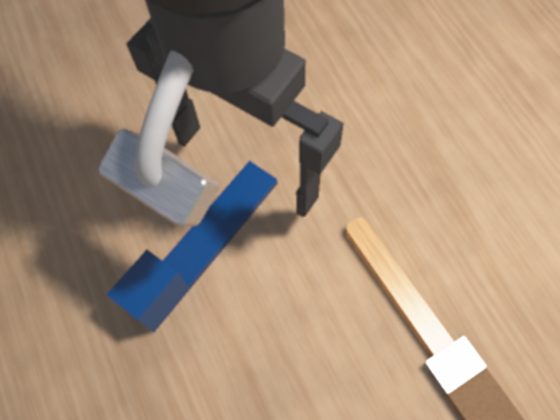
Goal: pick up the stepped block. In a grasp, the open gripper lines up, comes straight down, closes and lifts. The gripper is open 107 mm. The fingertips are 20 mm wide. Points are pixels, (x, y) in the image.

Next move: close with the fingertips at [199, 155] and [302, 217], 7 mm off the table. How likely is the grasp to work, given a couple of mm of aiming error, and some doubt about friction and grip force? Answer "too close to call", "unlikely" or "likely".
too close to call
